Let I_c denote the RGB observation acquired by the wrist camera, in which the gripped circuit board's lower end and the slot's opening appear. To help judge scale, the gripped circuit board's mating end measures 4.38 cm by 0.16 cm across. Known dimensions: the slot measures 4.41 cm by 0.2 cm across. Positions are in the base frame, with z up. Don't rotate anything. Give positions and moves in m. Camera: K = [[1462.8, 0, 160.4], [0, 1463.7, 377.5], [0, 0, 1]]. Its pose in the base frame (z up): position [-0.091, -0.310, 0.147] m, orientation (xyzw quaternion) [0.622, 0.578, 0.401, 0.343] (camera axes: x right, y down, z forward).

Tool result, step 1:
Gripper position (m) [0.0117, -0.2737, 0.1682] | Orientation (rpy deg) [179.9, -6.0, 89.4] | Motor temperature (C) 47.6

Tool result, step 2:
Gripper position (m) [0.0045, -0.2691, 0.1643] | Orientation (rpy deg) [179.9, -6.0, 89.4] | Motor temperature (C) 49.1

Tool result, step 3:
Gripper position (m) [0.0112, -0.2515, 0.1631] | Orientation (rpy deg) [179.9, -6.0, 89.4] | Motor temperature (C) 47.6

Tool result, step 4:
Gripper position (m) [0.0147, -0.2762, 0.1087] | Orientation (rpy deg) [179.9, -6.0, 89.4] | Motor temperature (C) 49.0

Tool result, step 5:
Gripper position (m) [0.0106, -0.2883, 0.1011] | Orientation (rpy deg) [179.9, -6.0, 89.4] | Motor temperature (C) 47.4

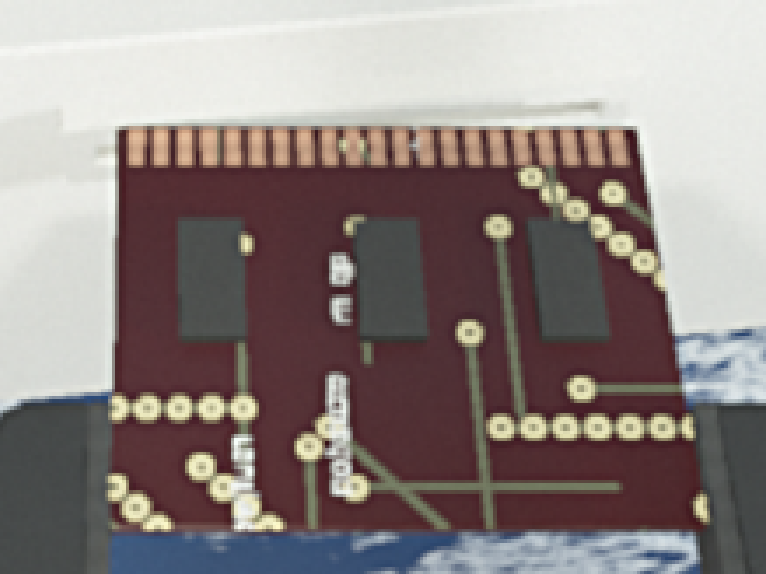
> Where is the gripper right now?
[0.0106, -0.2883, 0.1011]
